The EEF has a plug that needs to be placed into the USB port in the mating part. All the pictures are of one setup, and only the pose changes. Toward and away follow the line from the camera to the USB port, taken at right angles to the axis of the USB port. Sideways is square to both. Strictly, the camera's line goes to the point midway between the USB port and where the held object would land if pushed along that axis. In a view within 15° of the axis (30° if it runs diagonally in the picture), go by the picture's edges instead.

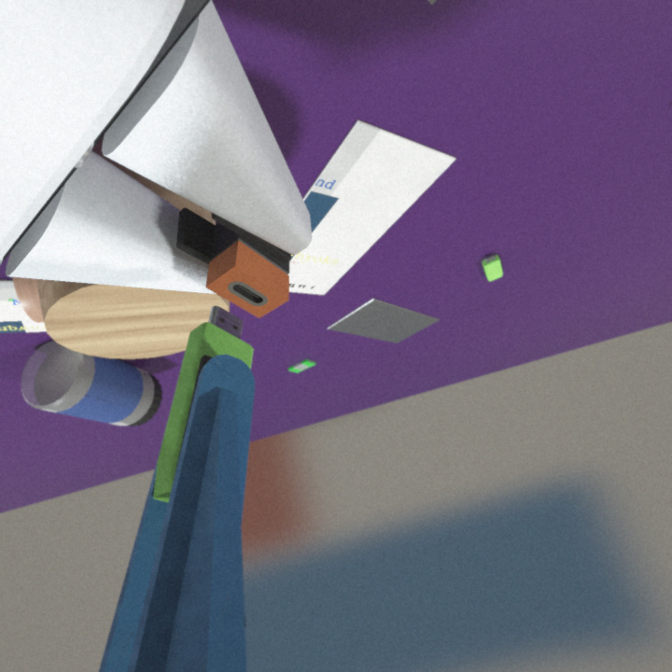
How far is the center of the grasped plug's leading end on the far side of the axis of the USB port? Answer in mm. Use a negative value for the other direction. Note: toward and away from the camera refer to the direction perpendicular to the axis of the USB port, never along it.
-0.2
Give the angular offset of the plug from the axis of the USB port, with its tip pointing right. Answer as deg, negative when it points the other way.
3
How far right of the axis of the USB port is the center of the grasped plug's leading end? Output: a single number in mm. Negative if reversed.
-4.2
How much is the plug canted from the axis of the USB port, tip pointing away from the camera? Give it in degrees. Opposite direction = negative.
2
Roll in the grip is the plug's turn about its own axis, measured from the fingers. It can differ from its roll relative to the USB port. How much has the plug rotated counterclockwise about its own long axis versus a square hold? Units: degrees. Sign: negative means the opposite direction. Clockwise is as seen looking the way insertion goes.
-12
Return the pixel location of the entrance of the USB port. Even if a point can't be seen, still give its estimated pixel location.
(248, 294)
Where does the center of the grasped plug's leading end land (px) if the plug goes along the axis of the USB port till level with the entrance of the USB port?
(230, 291)
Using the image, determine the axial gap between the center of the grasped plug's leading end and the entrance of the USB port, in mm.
6.9 mm

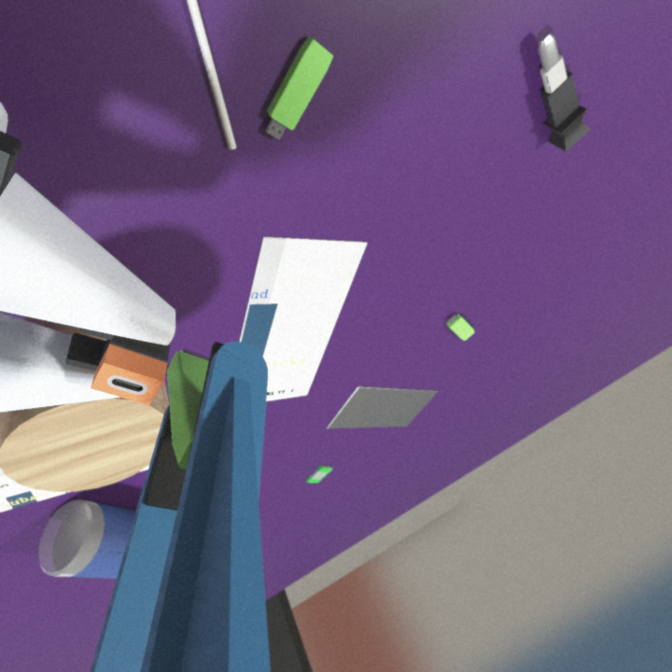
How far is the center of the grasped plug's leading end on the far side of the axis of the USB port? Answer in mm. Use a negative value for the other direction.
-23.9
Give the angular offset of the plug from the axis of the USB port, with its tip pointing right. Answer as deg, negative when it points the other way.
-5
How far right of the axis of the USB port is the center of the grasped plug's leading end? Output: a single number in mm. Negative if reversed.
15.5
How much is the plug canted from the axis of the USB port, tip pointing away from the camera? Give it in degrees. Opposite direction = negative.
18
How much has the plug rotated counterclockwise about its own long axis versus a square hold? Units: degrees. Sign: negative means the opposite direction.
0
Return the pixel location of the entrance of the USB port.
(127, 385)
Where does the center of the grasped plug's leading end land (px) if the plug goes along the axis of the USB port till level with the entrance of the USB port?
(198, 329)
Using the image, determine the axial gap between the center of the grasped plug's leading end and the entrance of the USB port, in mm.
11.2 mm

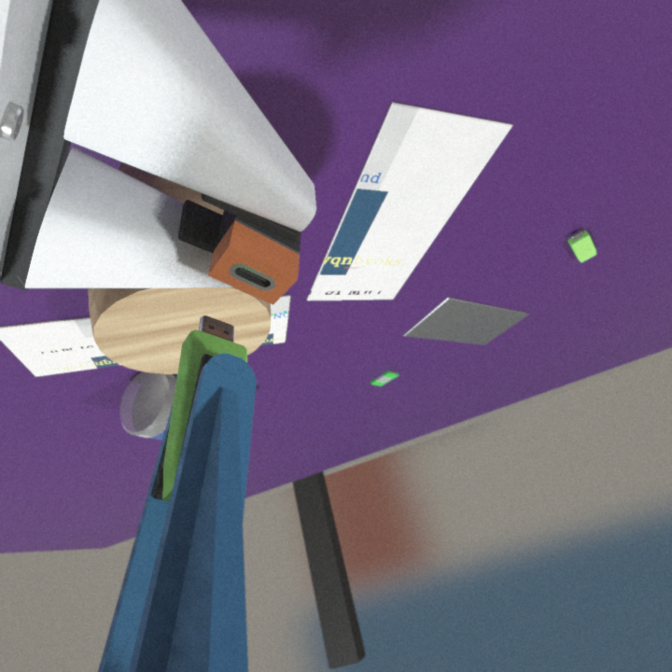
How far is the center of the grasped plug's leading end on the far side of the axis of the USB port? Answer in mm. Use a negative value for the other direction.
12.1
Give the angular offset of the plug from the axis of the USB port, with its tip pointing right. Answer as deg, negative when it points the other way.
-5
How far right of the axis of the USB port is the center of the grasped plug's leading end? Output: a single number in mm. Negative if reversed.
-5.9
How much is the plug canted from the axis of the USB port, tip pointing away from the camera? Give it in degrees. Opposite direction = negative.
7
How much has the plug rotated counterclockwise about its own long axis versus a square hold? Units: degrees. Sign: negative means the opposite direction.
0
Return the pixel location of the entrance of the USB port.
(253, 277)
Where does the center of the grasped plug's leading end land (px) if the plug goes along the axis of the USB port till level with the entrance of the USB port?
(220, 306)
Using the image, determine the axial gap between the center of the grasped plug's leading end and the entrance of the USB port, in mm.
5.0 mm

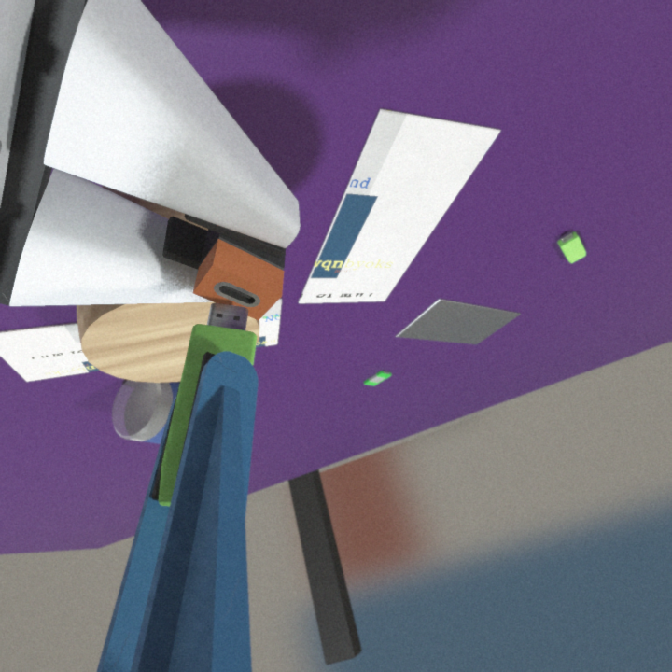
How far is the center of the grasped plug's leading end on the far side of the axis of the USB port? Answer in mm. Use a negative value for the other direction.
1.9
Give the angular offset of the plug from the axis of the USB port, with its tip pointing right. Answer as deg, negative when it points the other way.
0
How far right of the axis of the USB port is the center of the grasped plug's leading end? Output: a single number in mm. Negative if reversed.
-1.2
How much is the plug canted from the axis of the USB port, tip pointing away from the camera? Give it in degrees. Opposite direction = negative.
-6
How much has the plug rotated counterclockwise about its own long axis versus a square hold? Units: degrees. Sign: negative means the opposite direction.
22
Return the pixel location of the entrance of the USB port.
(237, 294)
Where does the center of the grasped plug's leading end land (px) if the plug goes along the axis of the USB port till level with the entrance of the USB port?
(231, 299)
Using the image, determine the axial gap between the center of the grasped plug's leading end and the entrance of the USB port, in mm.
2.4 mm

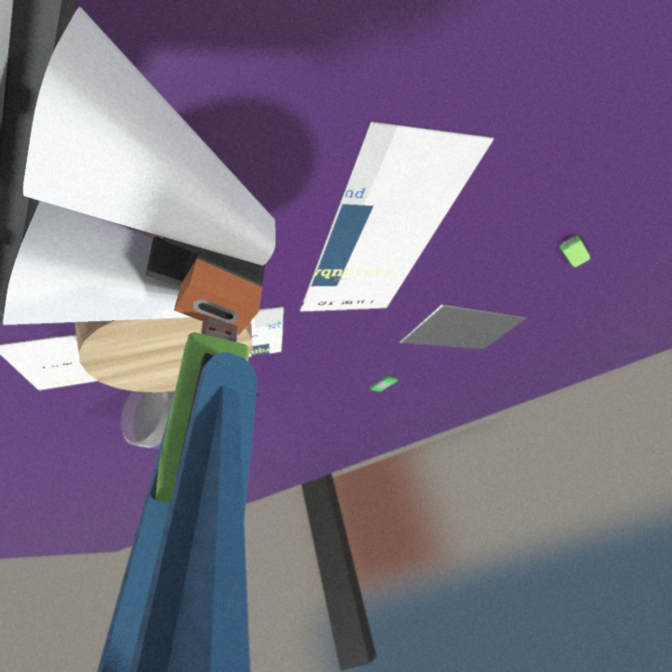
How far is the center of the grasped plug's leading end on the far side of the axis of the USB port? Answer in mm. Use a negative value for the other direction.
1.6
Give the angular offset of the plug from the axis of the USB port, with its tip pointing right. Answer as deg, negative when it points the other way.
-2
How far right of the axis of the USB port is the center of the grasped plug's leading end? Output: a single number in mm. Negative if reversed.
1.6
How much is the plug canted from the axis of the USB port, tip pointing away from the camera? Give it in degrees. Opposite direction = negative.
8
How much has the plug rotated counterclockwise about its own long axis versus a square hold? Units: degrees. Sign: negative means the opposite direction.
12
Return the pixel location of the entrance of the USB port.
(216, 311)
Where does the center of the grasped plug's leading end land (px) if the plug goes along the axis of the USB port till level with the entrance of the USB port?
(222, 316)
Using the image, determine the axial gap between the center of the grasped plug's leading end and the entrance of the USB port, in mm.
2.3 mm

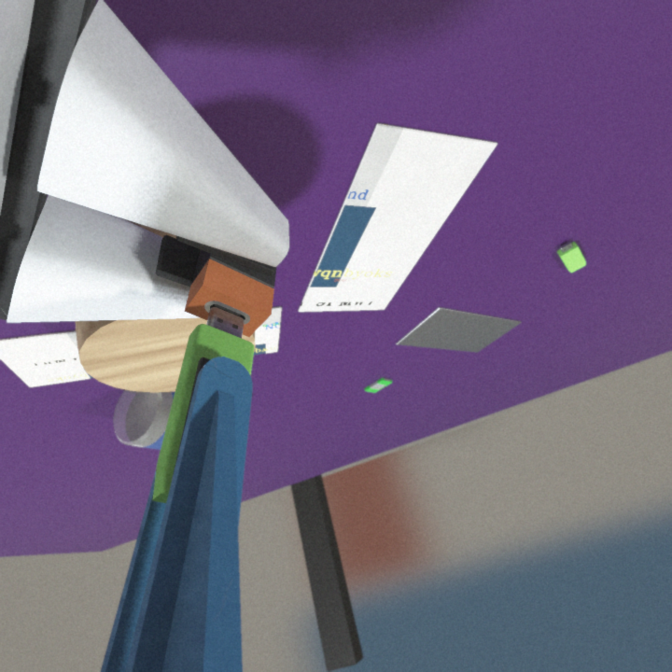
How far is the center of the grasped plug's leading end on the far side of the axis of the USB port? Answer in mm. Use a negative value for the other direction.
0.0
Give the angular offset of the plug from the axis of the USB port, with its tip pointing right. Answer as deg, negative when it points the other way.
0
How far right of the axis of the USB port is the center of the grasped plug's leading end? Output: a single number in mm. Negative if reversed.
0.0
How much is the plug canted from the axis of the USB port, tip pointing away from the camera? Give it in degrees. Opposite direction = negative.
0
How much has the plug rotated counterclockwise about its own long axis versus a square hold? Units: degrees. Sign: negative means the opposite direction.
0
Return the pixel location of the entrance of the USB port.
(227, 313)
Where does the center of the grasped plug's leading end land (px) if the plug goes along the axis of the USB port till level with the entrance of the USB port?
(227, 313)
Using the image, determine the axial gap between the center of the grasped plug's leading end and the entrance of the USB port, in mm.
0.6 mm

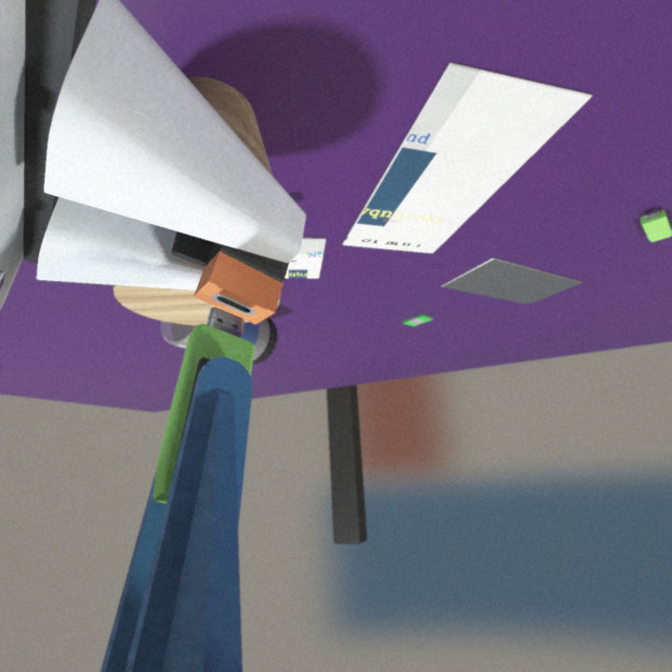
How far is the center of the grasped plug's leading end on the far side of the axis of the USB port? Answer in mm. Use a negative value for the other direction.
-1.5
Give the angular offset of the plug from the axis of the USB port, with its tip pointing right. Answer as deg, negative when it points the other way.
-6
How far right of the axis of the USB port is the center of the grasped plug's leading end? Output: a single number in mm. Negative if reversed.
-0.6
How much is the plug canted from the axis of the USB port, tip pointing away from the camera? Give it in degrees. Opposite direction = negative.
16
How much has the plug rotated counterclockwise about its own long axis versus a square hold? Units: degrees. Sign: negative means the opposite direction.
0
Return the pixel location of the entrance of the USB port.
(233, 304)
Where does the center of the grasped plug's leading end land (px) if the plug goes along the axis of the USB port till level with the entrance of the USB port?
(232, 301)
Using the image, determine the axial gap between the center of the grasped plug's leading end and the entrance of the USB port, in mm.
3.6 mm

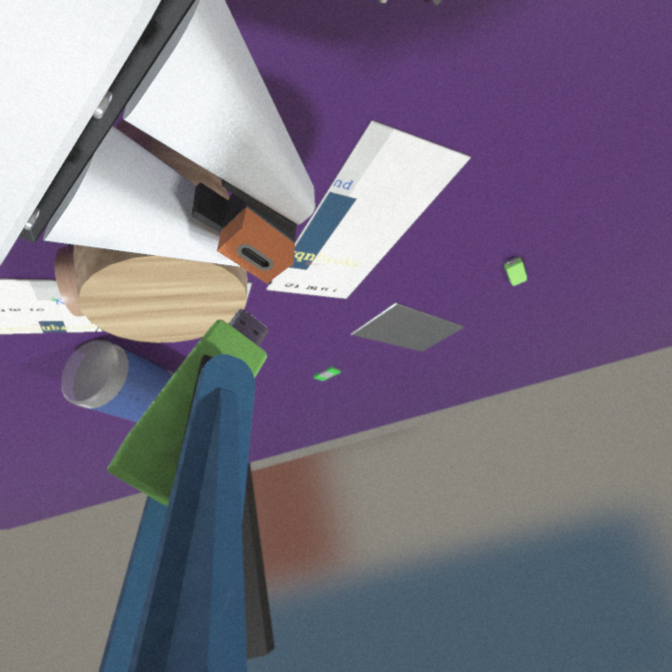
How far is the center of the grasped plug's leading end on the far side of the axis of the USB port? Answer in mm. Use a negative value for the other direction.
-1.5
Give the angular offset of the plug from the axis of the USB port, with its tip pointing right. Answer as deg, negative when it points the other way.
20
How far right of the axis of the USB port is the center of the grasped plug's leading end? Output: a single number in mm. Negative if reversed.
1.8
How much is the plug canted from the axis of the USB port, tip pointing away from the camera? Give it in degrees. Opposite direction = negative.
1
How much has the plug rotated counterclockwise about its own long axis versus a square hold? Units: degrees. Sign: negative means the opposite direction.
-1
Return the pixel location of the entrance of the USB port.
(255, 257)
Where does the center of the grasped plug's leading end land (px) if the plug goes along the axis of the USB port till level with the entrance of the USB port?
(263, 254)
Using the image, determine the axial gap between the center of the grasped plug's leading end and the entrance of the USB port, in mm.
21.7 mm
